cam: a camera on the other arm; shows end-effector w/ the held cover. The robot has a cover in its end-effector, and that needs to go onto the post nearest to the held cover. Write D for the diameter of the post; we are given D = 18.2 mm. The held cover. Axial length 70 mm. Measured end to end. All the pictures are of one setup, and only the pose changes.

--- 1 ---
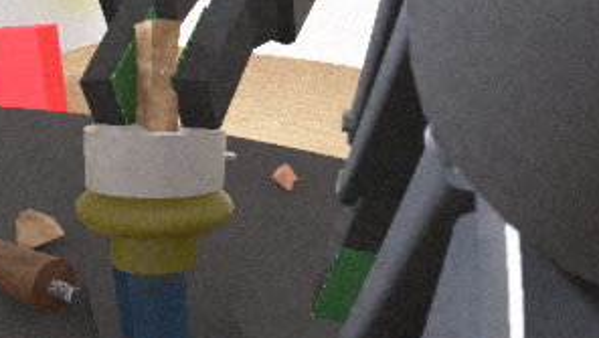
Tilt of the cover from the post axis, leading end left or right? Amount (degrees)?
5 degrees left
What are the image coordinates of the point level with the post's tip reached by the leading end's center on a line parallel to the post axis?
(156, 282)

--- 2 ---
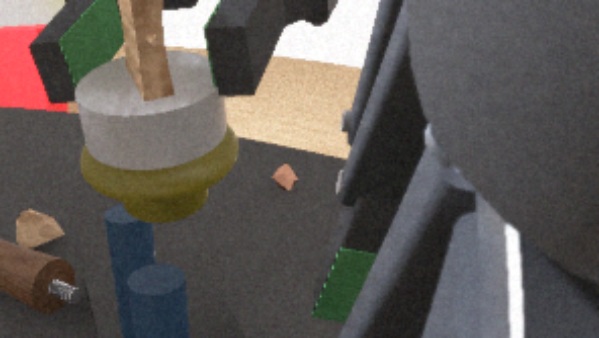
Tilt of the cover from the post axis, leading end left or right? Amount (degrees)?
3 degrees right
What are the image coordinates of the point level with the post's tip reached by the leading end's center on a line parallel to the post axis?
(170, 260)

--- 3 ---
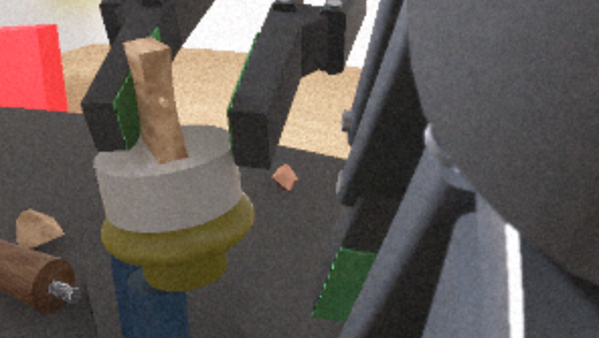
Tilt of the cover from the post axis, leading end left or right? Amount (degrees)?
6 degrees right
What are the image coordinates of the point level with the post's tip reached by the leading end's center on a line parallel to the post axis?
(186, 274)
